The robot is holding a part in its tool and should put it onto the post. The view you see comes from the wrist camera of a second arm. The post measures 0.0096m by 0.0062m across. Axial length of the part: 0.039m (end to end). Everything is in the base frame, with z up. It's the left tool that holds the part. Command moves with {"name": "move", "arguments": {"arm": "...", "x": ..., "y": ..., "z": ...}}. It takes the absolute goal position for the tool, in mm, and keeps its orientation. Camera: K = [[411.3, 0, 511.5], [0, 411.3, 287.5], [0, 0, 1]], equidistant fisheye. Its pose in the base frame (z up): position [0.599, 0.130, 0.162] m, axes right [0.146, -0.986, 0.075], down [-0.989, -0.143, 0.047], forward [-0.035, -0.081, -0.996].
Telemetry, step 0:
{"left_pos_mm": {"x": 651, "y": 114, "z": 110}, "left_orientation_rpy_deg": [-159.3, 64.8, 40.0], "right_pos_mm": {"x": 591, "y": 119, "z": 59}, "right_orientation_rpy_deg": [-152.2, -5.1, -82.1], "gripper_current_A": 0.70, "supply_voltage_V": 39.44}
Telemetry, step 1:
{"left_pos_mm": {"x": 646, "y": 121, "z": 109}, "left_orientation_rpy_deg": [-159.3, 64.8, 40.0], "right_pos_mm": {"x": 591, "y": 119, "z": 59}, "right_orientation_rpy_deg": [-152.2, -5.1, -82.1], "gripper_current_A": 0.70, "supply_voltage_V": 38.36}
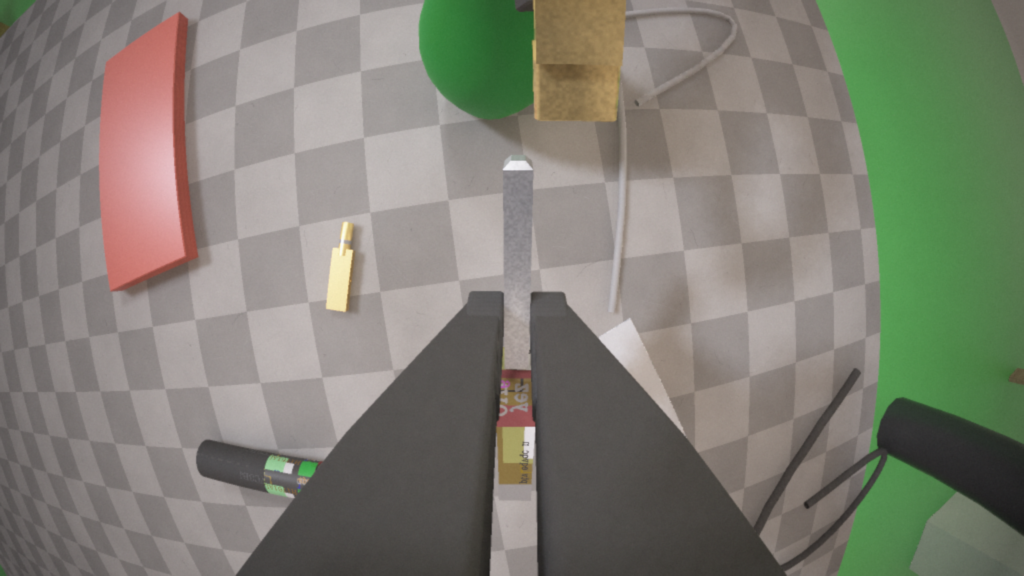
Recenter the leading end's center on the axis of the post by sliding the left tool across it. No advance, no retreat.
{"name": "move", "arguments": {"arm": "left", "x": 650, "y": 130, "z": 99}}
